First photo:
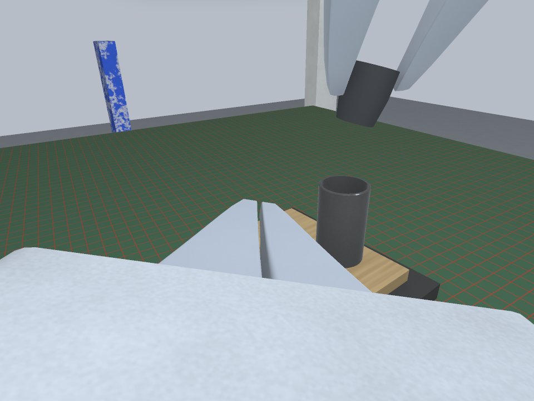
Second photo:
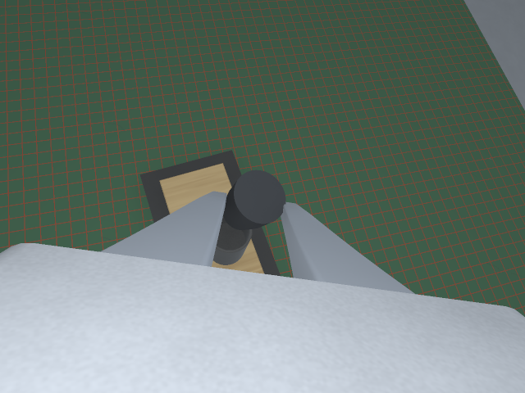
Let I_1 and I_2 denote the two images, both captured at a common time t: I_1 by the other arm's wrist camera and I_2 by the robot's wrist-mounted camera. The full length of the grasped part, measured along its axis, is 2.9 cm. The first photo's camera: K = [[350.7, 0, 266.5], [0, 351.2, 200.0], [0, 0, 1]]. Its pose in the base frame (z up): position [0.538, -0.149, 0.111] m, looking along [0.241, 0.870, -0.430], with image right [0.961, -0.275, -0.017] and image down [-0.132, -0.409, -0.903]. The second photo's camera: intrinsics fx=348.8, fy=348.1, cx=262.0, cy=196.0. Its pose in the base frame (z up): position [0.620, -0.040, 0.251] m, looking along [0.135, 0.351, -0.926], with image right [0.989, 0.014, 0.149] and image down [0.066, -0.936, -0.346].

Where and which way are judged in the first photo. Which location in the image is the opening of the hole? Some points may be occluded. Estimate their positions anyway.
(344, 184)
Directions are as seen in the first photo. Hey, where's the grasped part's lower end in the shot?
(354, 121)
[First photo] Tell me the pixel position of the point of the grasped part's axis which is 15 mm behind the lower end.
(363, 93)
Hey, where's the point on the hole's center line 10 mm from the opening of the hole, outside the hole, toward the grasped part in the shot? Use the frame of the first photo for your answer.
(345, 167)
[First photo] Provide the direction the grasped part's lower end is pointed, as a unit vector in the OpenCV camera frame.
[-0.23, 0.90, 0.37]
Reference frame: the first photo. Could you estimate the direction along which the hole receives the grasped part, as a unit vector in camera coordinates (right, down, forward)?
[0.02, 0.90, 0.43]
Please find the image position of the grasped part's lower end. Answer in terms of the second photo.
(240, 212)
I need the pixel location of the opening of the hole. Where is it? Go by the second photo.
(229, 230)
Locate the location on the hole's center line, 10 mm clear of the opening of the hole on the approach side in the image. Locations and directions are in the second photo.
(230, 226)
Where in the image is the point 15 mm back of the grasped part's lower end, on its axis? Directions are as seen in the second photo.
(250, 204)
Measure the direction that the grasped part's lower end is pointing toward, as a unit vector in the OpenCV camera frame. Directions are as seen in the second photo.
[-0.39, 0.30, 0.87]
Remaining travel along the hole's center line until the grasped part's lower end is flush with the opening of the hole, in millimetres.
35.3 mm
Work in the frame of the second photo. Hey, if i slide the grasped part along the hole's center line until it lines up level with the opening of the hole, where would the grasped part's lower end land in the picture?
(235, 228)
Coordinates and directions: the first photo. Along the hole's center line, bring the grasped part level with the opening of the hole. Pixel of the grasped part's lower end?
(349, 182)
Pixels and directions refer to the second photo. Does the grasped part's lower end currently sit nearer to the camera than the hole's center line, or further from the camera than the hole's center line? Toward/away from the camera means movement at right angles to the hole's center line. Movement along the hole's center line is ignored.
further
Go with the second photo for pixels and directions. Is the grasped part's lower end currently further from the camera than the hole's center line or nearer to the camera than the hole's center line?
further
